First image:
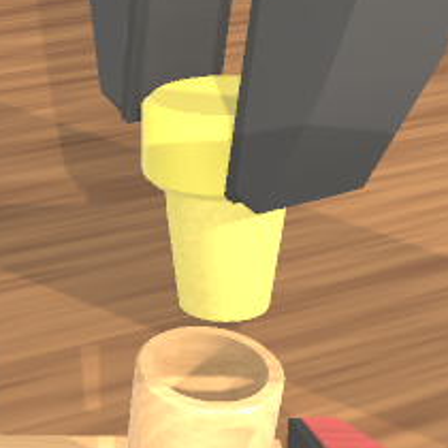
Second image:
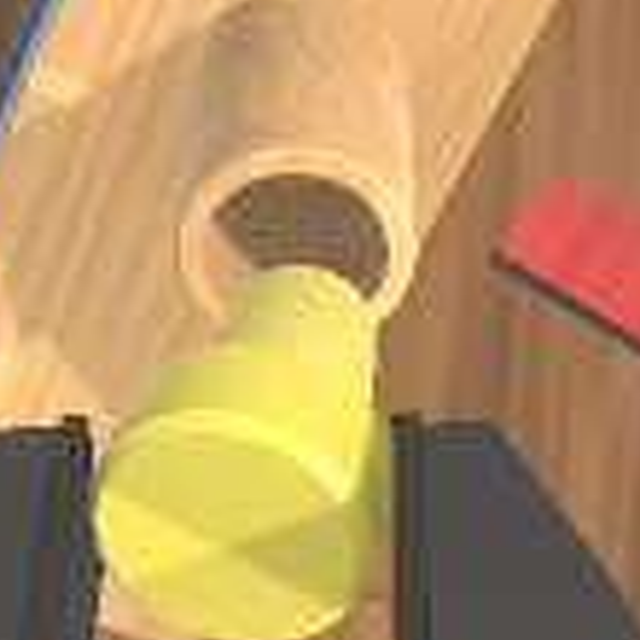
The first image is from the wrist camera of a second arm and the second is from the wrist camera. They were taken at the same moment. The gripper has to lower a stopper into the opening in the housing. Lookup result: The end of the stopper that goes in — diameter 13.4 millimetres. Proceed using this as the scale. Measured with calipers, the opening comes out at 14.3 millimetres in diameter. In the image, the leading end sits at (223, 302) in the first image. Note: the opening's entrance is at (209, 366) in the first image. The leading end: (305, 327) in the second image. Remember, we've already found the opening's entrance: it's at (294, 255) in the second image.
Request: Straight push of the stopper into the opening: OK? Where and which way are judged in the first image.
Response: Not yet. Swing the stopper's back end 6.7 deg right and 8.1 deg towards the camera, pivoting on its leading end. Move the stopper 0.001 m left and 0.001 m away from the camera. Then guide it straight in.

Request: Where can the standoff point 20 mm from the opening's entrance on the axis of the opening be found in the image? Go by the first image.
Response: (230, 225)

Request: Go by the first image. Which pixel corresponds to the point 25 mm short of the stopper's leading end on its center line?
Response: (227, 95)

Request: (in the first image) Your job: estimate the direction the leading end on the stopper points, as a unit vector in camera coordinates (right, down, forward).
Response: [0.06, 0.92, 0.40]

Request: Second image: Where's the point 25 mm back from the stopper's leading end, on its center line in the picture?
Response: (226, 539)

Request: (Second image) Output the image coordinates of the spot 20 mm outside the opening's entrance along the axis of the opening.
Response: (288, 405)

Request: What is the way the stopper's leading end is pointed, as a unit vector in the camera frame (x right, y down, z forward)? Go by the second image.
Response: [0.18, -0.55, 0.81]

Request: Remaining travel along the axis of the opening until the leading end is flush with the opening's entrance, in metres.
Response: 0.010 m

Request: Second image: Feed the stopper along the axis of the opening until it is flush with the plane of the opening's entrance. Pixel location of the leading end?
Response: (307, 255)

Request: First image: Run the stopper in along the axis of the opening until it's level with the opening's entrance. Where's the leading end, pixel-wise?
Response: (213, 370)
